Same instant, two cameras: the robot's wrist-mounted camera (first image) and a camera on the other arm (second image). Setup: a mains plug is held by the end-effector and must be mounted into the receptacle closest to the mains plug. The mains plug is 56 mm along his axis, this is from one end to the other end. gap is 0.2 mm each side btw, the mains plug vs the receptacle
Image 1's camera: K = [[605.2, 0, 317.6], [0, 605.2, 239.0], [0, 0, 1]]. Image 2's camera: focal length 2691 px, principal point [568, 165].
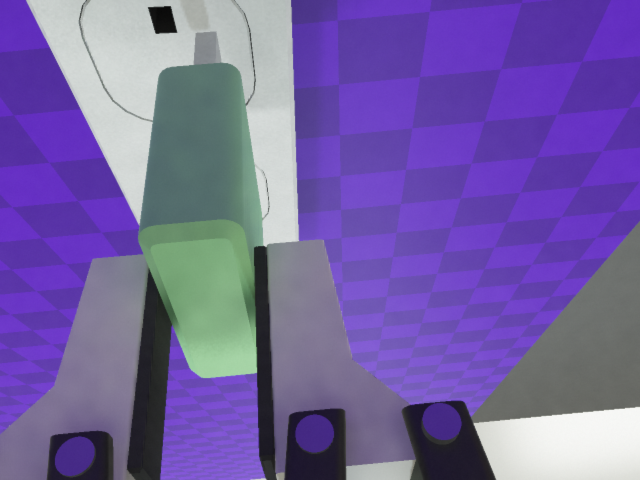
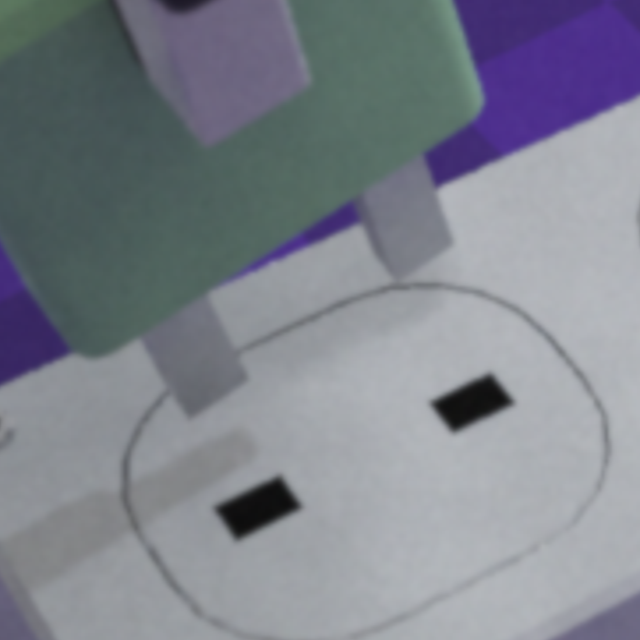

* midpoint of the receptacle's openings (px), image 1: [173, 60]
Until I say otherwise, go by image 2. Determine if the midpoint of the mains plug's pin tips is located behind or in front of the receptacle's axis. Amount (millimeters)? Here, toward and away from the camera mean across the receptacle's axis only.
behind, 9 mm
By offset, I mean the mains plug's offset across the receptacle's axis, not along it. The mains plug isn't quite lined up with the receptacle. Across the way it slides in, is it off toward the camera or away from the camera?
away
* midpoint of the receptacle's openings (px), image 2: [367, 454]
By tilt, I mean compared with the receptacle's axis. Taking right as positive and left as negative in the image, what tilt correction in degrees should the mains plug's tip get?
-11°
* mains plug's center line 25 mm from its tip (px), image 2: [238, 150]
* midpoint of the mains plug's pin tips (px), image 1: [217, 91]
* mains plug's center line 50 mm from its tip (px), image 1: [213, 284]
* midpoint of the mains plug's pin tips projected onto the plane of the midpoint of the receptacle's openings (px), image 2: [321, 384]
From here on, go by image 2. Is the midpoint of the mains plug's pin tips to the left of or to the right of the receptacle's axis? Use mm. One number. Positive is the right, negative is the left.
-4
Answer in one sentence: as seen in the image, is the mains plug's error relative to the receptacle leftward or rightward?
Its error is leftward.
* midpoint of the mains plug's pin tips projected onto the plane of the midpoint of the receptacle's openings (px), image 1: [217, 59]
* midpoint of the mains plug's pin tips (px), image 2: [314, 320]
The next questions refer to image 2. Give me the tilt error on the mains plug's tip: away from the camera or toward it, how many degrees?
Away from the camera, 5°
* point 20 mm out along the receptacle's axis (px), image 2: [354, 308]
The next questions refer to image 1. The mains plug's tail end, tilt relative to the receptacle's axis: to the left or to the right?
left
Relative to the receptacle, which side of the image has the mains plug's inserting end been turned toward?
Right
